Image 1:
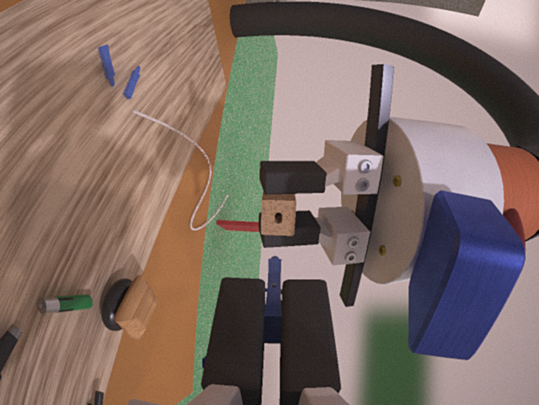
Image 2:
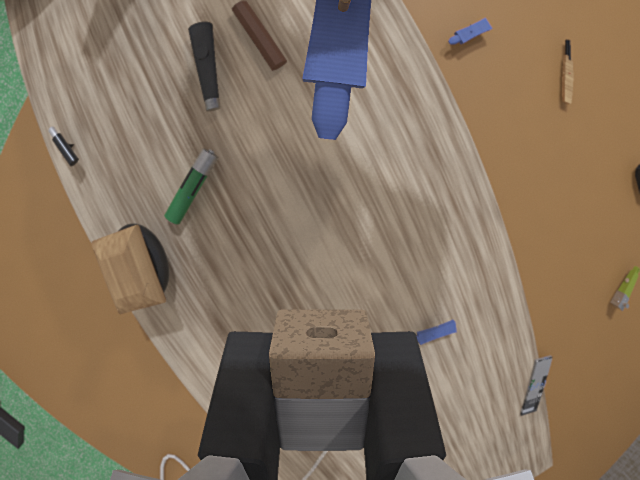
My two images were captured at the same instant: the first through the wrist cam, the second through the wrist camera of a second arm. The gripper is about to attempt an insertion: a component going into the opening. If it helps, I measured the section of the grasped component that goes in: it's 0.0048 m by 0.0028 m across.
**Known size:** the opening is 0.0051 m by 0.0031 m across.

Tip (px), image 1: (275, 259)
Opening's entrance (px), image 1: (278, 218)
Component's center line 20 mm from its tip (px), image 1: (273, 295)
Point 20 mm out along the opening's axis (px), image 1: (278, 244)
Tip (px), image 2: (327, 138)
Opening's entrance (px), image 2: (321, 332)
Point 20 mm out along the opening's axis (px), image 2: (321, 212)
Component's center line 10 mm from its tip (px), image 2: (335, 66)
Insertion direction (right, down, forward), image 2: [0.00, 0.94, 0.34]
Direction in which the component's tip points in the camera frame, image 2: [-0.11, 0.94, 0.33]
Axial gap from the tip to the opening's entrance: 30.1 mm
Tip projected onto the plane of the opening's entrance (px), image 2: (326, 328)
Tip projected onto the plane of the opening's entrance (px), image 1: (275, 216)
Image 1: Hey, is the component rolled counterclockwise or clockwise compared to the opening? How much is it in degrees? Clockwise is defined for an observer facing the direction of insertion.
1 deg counterclockwise
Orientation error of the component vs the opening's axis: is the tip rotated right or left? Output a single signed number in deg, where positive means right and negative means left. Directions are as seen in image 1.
0
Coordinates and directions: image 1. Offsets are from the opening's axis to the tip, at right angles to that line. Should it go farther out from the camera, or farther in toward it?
Farther out from the camera, 0.7 mm.
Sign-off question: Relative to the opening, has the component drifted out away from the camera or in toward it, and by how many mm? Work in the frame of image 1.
In toward the camera, 0.7 mm
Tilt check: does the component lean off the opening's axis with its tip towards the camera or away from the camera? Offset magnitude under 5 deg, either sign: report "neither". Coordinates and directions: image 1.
Away
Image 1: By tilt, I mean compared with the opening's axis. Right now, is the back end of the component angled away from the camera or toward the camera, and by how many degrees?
Toward the camera, 6 degrees
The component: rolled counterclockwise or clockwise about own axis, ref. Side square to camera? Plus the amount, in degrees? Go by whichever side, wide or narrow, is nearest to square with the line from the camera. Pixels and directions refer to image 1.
0 deg
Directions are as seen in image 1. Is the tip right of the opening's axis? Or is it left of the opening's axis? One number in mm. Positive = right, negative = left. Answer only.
-1.0
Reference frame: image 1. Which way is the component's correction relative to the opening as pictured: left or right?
Right
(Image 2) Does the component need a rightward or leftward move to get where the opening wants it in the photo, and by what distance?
Leftward, 0.7 mm
